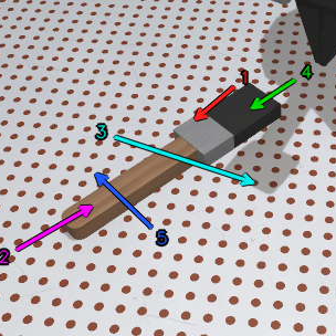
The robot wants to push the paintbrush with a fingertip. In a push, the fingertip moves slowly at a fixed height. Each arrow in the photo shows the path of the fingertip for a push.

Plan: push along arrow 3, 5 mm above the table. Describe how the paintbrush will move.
It slides, and turns counterclockwise by about 45° (seen from above).
